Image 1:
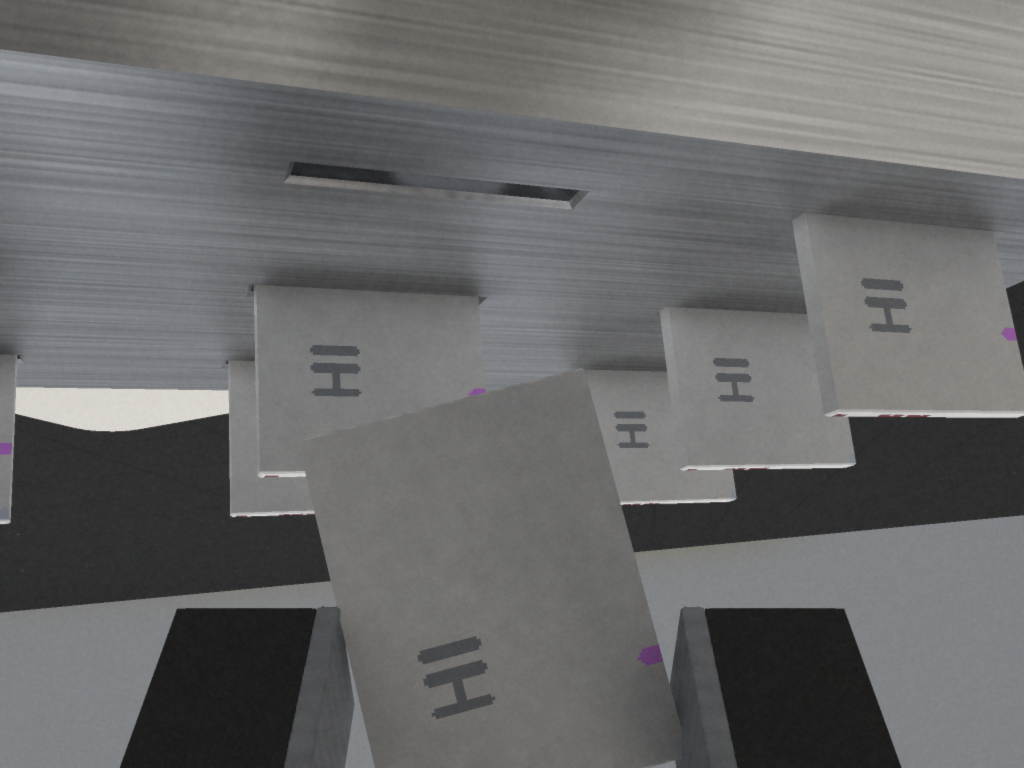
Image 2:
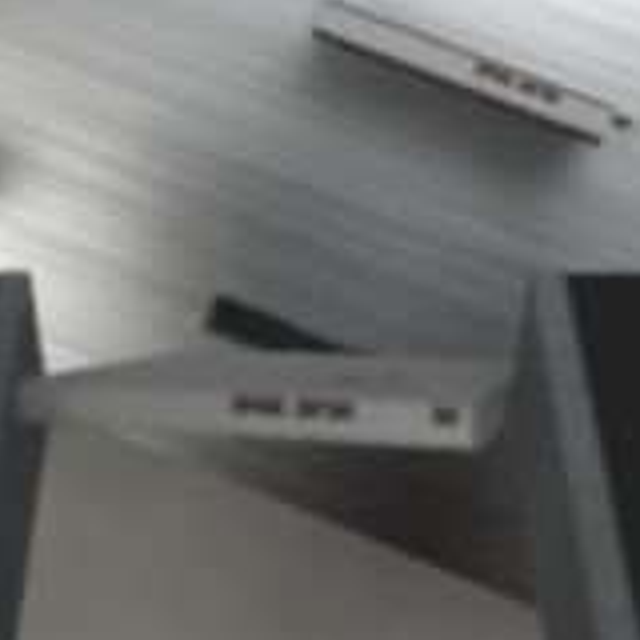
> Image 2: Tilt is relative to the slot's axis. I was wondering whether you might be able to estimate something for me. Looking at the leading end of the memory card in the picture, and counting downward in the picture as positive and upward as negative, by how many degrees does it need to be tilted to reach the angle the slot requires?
-7.7°

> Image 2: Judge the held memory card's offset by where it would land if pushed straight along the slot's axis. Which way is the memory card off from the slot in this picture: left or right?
right

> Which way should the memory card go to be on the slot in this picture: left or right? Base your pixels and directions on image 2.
left

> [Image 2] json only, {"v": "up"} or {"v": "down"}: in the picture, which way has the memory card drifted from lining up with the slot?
{"v": "up"}

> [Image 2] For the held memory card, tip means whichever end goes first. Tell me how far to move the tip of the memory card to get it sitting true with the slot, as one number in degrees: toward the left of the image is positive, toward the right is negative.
9.9°

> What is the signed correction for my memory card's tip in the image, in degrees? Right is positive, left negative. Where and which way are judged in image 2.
-9.9°

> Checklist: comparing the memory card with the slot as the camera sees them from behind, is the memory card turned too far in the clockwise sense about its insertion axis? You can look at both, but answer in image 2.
No
